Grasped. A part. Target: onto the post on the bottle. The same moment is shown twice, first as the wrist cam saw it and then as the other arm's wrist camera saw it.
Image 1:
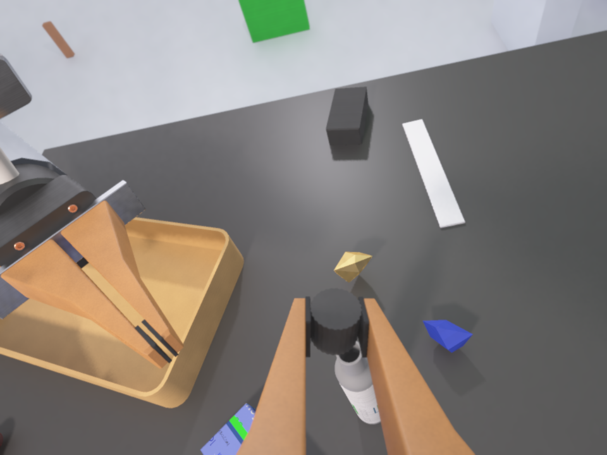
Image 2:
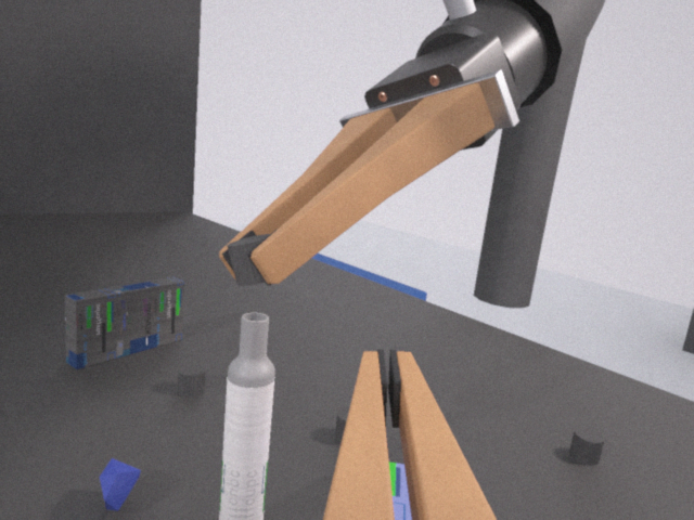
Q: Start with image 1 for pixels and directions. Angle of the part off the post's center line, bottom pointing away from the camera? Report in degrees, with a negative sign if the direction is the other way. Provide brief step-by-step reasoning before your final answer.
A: Bottom at (333, 333)
10 mm back along its center line: (335, 317)
If it were straight, that would be at (329, 323)
The difference has a component of 3.7 px away from the camera
At about 2.66 px/mm, that's 3.7 / 2.66 = 1.4 mm
Its back end leans asin(1.4 / 10) = 8° that way, so its bottom points toward the camera
Final answer: -8
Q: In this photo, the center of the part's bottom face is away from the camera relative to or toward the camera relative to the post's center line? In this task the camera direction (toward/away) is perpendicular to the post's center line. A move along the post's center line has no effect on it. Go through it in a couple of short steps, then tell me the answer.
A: Image 1: bottom at (333, 333), post at (348, 351)
Image 2: bottom at (259, 278), post at (255, 317)
Let g be the gap along the axis, d the offset away from image 1's camera, and s the offset to the right in image 1
s ≈ -2.8 mm
In image 1 it looks 7.8 mm out along the axis: 0.33 g + 0.94 d + 0.02 s = 7.8
In image 2 it looks 14.8 mm out along the axis: 0.94 g - 0.27 d + 0.21 s = 14.8
Solving: g = 17.1 mm, d = 2.4 mm
Final answer: away
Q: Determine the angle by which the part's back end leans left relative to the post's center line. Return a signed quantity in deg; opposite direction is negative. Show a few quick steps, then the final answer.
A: Bottom at (333, 333)
10 mm back along its center line: (335, 317)
If it were straight, that would be at (329, 323)
The difference has a component of 7.9 px right
At about 2.83 px/mm, that's 7.9 / 2.83 = 2.8 mm
Its back end leans asin(2.8 / 10) = 16° that way, so its bottom points left
Final answer: -16
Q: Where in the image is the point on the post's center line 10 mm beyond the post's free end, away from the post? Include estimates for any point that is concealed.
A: (345, 342)
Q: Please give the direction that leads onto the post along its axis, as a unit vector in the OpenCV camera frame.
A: [0.22, 0.57, 0.79]
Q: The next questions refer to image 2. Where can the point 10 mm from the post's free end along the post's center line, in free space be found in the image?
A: (257, 293)
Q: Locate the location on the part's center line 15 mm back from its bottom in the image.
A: (250, 241)
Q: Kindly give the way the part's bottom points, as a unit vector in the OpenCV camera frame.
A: [0.21, 0.96, 0.20]
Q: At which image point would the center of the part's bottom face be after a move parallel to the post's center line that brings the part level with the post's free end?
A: (257, 320)
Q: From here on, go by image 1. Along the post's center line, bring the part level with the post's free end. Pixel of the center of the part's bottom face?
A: (340, 348)
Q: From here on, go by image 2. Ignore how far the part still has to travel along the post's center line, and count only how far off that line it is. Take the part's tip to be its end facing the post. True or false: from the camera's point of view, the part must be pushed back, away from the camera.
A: True
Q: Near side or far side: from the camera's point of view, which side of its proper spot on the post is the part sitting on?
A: Near side
